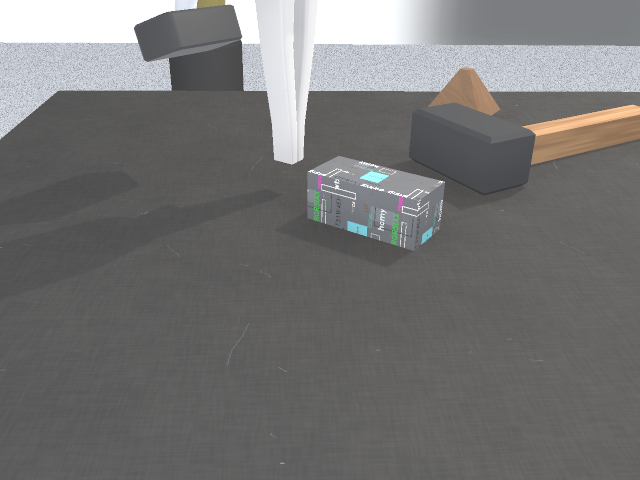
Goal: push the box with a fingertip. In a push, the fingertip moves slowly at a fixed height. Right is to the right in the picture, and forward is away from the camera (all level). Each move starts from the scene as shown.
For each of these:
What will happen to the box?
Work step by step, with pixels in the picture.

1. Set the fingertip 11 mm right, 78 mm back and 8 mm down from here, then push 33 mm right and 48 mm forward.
Center of mass: [374, 200]
Path: [303, 222] to [357, 189]
Looking along the push, its line passes 20 mm left of the center of mass.
Pushing on the left turns it clockwise.
Answer: It slides, and turns clockwise by about 50° (seen from above).

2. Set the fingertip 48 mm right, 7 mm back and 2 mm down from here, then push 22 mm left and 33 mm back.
Center of mass: [374, 200]
Path: [362, 166] to [329, 184]
Looking along the push, its line passes 29 mm right of the center of mass.
Pushing on the right turns it counterclockwise.
Answer: It slides, and turns counterclockwise by about 35° (seen from above).

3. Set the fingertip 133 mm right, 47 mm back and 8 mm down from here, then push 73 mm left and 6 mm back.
Center of mass: [374, 200]
Path: [507, 202] to [387, 205]
Looking along the push, its line passes 1 mm left of the center of mass.
The fingertip meets that side 51° from head-on, so it slides along it, and the force ends up left of the center of mass.
That turns it clockwise.
Answer: It slides, and turns clockwise by about 20° (seen from above).
